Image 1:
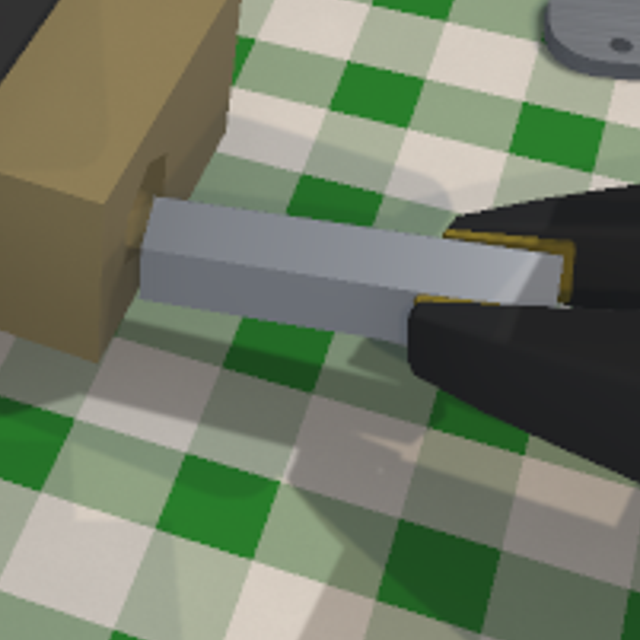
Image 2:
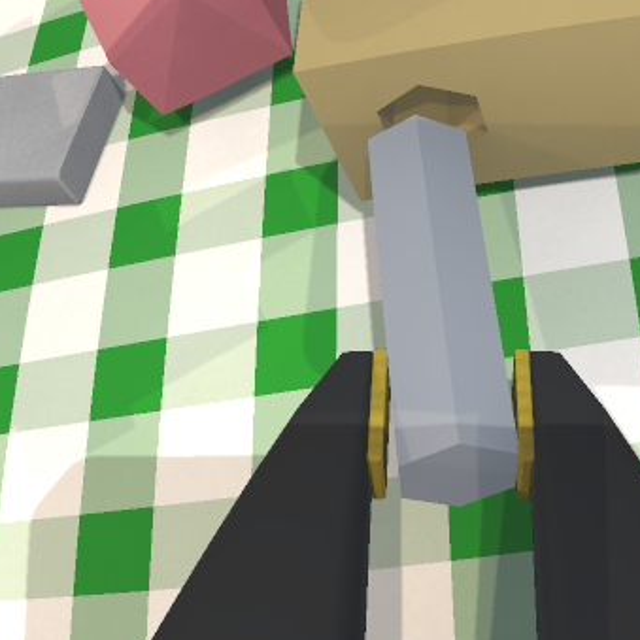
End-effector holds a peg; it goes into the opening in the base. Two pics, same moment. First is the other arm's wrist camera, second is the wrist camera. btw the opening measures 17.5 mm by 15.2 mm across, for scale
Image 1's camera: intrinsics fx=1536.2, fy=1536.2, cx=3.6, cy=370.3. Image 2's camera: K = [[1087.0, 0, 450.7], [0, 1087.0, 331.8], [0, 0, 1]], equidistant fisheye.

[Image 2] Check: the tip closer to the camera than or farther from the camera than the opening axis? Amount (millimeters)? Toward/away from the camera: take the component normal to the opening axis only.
4.6 mm farther

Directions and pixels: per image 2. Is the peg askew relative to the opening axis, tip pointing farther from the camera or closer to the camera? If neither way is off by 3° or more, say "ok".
farther

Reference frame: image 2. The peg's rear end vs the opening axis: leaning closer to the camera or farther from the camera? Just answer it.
closer

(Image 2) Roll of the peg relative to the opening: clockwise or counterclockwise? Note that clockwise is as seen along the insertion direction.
clockwise

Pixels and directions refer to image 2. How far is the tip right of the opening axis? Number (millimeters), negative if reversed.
-2.3

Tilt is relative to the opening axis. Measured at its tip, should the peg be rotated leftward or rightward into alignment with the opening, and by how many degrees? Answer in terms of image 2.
Rightward, 6.2°

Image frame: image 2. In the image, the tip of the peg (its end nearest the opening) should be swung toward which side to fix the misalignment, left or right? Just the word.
right
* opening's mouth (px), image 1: (145, 208)
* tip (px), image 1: (152, 247)
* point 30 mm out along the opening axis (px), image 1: (347, 270)
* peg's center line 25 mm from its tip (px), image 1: (326, 274)
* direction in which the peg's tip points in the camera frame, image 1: [-0.95, -0.17, 0.26]
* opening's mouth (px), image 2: (433, 122)
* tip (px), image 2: (417, 154)
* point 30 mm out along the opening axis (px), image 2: (431, 292)
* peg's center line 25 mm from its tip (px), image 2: (434, 283)
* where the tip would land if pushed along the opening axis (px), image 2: (417, 141)
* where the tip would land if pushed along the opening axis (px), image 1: (135, 242)
